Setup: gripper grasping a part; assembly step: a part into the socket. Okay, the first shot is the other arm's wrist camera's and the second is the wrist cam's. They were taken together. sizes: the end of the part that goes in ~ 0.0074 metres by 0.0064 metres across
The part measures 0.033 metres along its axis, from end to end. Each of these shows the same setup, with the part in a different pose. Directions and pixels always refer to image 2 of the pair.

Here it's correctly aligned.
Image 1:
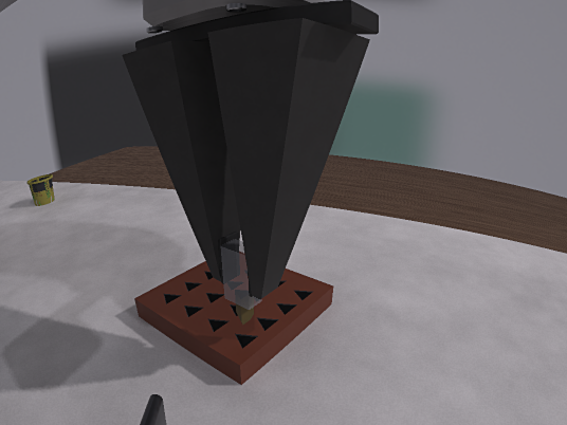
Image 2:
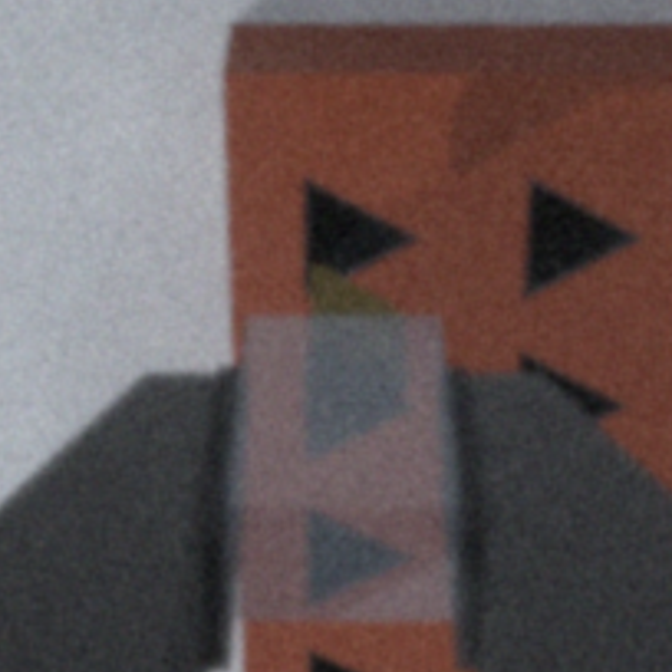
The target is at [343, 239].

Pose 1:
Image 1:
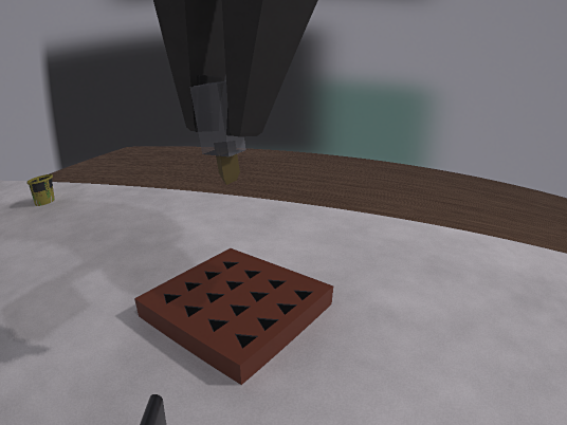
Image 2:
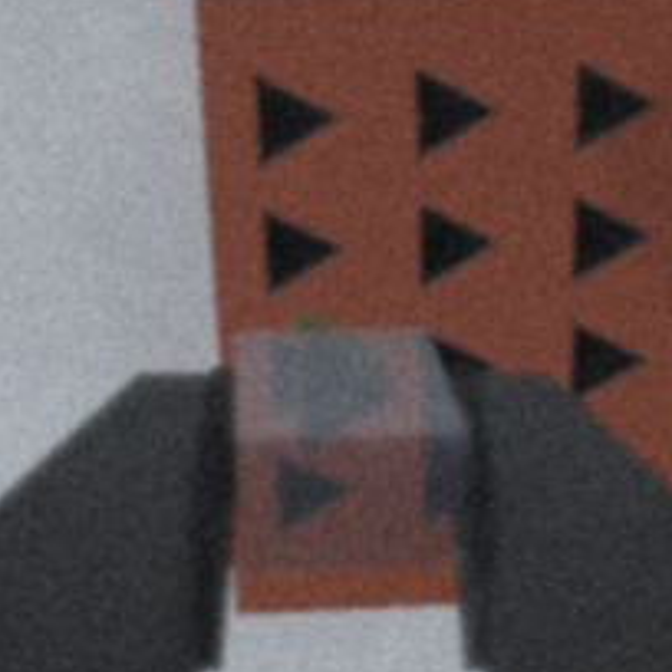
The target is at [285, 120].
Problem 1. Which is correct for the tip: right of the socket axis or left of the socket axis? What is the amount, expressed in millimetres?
right, 2.7 mm
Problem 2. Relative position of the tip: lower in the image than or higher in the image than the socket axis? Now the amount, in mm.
higher, 1.4 mm
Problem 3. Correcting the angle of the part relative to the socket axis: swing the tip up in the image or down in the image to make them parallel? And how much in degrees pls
up, 7 degrees
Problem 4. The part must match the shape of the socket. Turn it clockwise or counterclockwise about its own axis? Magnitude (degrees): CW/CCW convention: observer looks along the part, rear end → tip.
counterclockwise, 2 degrees
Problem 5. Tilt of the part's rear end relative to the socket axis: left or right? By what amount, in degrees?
right, 2 degrees
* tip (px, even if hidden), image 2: [322, 344]
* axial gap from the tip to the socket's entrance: 67.1 mm

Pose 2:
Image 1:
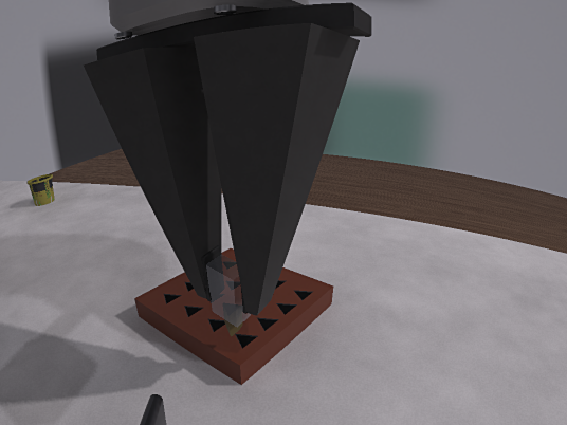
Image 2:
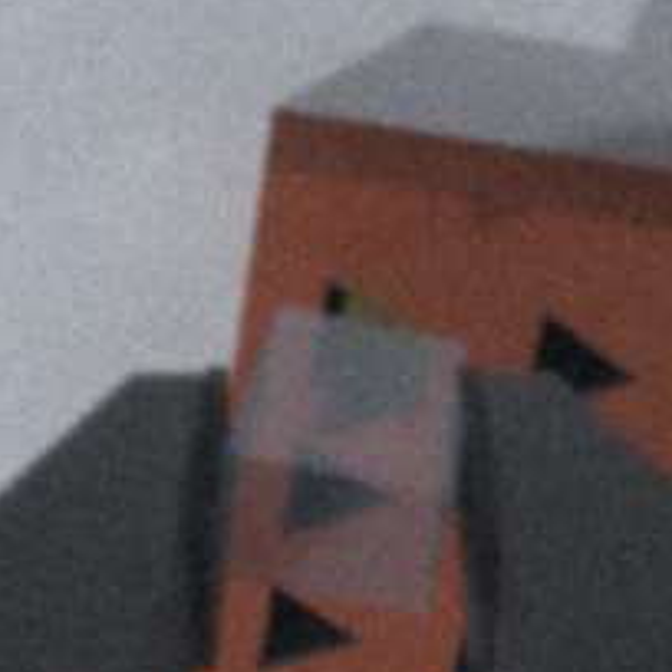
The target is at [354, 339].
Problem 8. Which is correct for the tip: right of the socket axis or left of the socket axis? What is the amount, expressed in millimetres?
right, 1.6 mm
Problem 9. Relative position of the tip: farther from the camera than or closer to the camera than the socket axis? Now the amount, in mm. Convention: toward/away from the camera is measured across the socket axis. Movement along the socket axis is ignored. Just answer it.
closer, 6.2 mm
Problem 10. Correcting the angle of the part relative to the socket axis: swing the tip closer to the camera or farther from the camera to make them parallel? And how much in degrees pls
closer, 8 degrees
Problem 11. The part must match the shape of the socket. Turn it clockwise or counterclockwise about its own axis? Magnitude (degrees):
0 degrees
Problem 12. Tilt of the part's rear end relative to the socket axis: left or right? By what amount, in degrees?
left, 5 degrees
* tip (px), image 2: [376, 320]
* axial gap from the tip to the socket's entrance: 8.1 mm

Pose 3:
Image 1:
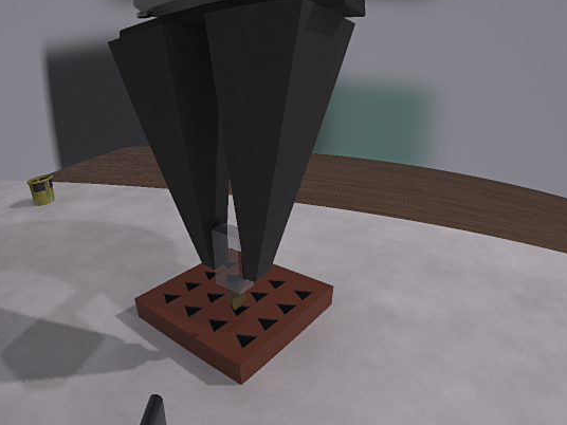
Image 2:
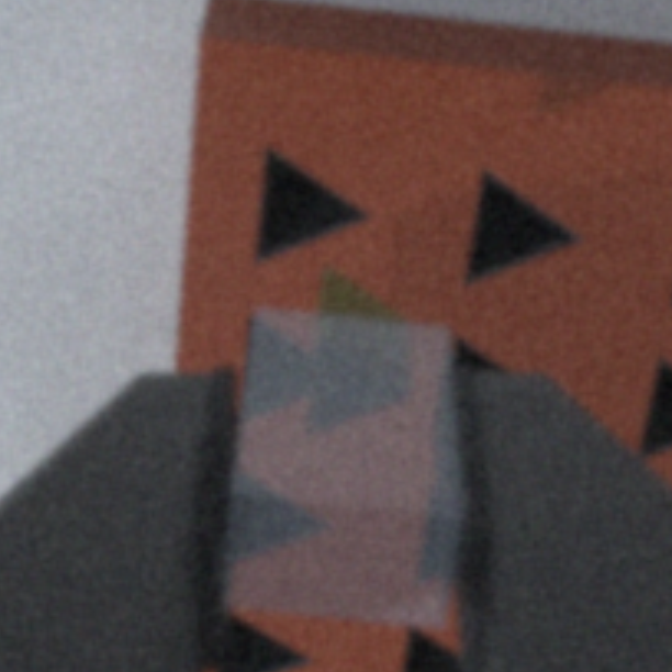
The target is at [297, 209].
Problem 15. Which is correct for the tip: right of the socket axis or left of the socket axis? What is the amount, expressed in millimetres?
right, 4.0 mm
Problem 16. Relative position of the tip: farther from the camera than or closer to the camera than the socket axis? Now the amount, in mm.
0.0 mm
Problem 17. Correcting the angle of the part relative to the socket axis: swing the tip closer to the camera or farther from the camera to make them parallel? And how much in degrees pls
0 degrees
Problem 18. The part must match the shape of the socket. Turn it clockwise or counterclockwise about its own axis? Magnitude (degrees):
0 degrees
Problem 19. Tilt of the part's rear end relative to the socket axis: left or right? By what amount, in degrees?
left, 1 degree
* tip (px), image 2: [348, 299]
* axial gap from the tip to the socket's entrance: 15.6 mm

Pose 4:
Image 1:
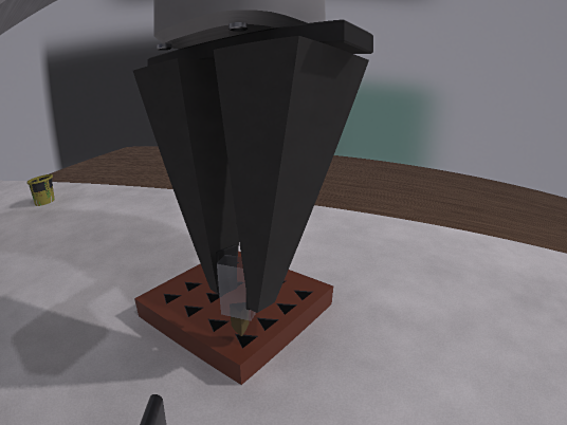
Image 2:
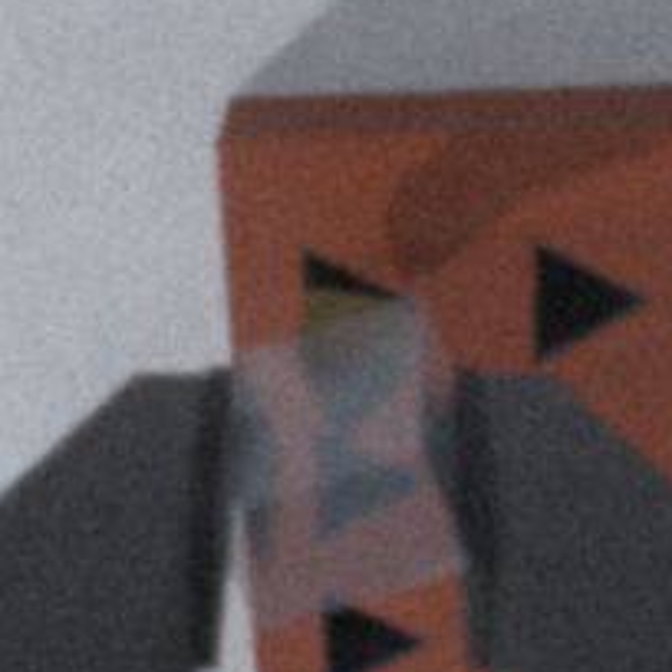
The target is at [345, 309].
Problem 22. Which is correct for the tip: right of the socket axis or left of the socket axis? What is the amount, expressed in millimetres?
right, 0.7 mm
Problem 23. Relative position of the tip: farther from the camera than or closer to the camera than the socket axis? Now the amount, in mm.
closer, 1.5 mm
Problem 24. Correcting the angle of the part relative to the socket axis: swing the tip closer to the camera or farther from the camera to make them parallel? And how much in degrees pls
0 degrees
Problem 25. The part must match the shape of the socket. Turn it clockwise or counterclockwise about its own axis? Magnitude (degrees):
clockwise, 19 degrees
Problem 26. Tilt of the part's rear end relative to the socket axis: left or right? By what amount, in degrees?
0 degrees
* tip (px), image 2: [354, 313]
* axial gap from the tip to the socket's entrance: 4.3 mm

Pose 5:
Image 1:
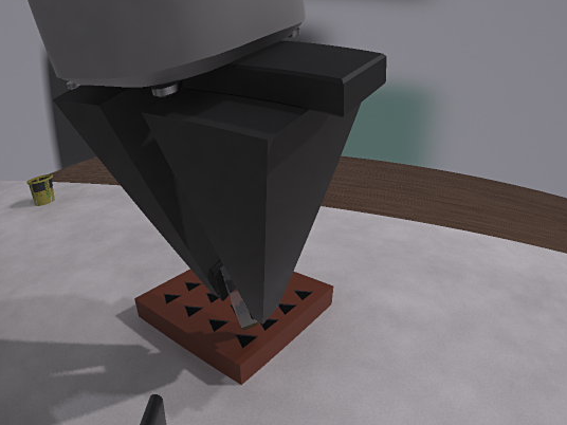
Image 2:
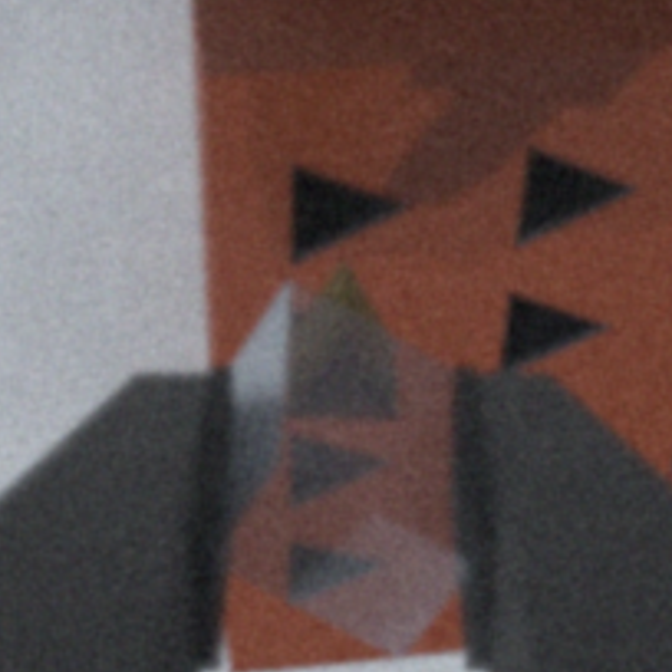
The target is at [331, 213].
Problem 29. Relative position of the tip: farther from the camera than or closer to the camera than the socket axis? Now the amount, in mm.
farther, 3.1 mm
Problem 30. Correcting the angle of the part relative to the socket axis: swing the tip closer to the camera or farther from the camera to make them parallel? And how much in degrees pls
closer, 21 degrees
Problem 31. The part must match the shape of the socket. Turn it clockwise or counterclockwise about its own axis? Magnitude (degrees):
counterclockwise, 32 degrees
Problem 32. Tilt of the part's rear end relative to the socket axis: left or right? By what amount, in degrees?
left, 5 degrees
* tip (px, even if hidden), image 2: [342, 297]
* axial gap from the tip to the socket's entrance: 5.4 mm
